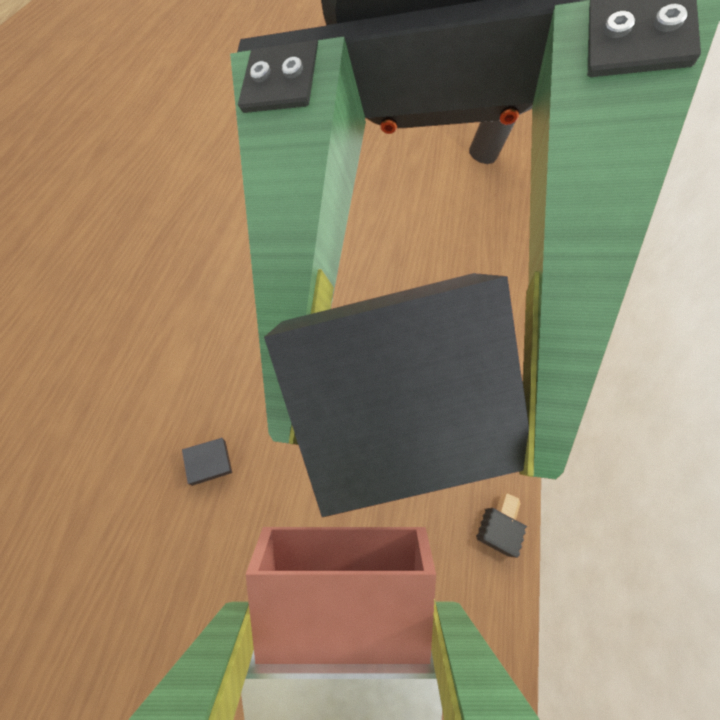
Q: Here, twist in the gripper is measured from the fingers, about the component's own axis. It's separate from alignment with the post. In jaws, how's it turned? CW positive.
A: -17°

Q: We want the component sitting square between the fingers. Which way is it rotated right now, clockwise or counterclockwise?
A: Right now it's rotated counterclockwise, by 17°.

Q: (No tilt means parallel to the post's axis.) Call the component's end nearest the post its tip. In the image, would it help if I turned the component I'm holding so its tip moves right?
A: No

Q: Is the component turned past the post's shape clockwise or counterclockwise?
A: counterclockwise

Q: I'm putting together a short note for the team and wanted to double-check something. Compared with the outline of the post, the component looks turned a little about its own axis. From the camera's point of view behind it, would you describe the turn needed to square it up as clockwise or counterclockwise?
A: Clockwise

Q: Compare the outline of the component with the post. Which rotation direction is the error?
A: Counterclockwise

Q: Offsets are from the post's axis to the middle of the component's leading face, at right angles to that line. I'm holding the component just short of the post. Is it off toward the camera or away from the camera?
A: It's off away from the camera.

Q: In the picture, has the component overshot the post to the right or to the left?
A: It has overshot to the right.

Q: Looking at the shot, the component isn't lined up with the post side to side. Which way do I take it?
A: Left
